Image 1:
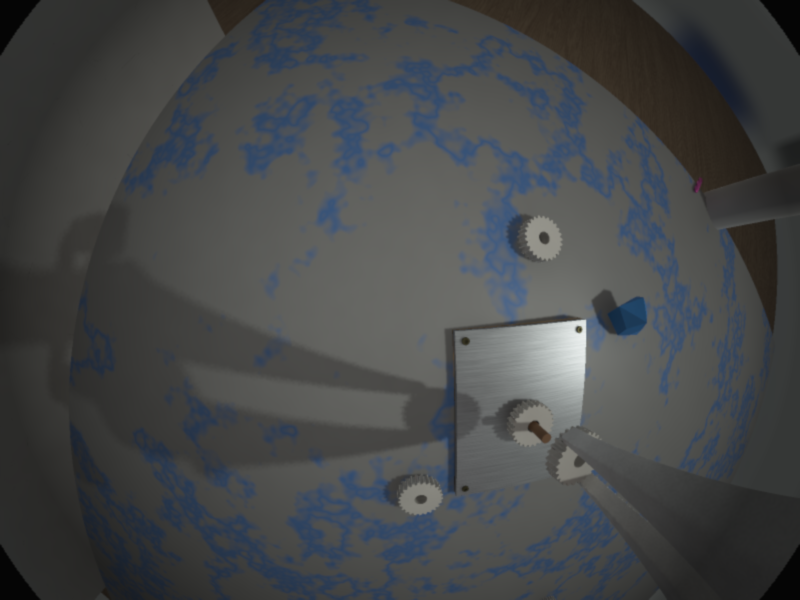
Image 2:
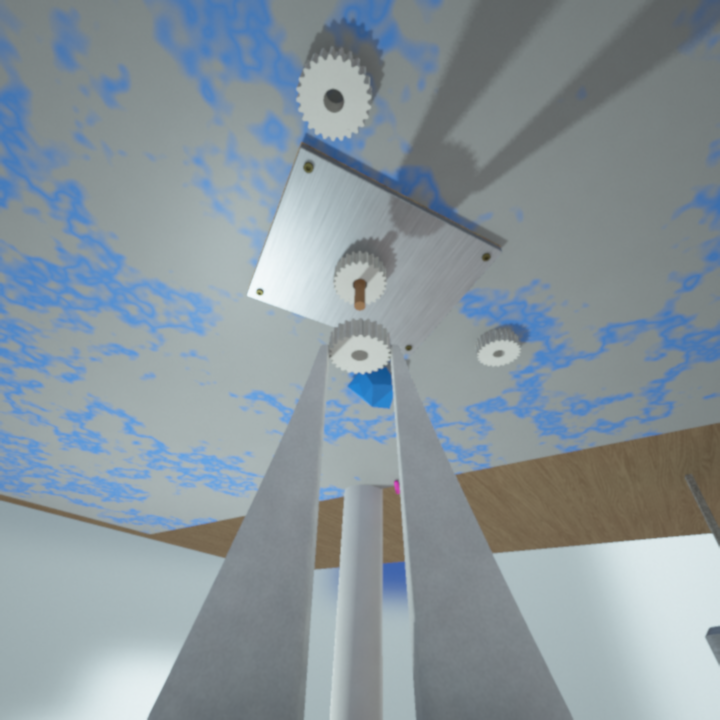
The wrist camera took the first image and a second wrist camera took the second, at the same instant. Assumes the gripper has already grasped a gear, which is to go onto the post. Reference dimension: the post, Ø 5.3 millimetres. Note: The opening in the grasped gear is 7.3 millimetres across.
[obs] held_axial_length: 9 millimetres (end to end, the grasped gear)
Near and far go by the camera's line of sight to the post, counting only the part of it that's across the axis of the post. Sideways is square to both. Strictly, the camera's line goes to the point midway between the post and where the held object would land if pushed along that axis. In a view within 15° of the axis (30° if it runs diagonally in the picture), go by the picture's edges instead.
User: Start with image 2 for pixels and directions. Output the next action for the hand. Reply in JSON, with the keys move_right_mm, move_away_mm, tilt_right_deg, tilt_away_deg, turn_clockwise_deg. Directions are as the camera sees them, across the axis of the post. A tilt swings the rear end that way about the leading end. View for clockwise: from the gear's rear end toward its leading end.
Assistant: {"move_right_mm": -0.1, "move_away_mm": -2.6, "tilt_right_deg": 0, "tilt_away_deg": -5, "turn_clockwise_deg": 0}
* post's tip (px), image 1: (546, 438)
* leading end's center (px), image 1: (569, 451)
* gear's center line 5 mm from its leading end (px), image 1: (575, 456)
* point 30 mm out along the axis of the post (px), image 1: (577, 467)
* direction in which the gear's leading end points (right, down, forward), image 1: [-0.08, 0.04, 1.00]
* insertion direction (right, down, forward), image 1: [0.00, 0.00, 1.00]
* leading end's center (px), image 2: (360, 338)
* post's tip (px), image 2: (359, 306)
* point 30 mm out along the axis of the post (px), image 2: (359, 354)
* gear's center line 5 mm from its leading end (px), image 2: (359, 348)
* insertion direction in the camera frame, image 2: [0.00, -0.73, 0.68]
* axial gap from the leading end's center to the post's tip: 18 mm
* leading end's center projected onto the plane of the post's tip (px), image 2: (360, 310)
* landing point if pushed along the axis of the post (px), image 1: (550, 435)
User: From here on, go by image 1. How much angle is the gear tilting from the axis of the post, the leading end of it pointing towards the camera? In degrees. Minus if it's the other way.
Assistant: 2
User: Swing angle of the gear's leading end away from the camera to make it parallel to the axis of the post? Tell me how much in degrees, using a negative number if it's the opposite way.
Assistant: 2
